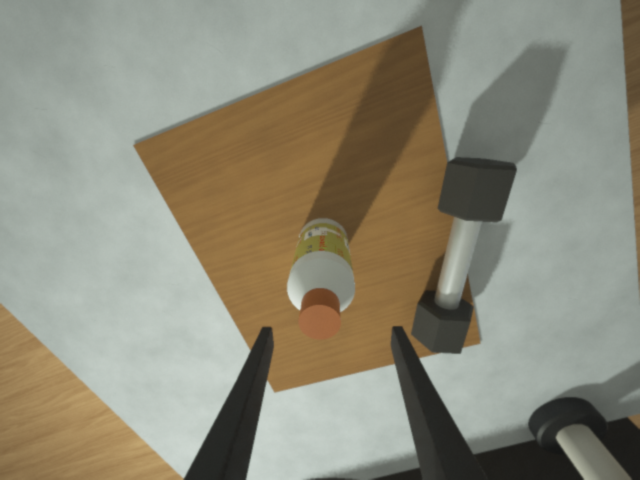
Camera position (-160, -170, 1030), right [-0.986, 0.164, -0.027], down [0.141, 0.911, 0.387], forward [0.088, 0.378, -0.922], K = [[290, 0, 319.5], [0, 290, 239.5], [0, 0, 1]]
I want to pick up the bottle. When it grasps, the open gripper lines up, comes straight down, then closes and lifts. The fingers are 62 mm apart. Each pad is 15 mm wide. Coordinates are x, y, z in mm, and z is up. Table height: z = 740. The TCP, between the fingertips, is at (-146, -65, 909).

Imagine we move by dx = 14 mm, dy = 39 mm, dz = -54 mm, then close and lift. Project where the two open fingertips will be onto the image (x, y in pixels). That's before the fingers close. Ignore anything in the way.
(279, 328) and (361, 328)

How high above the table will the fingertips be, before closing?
115 mm

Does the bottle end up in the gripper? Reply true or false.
false
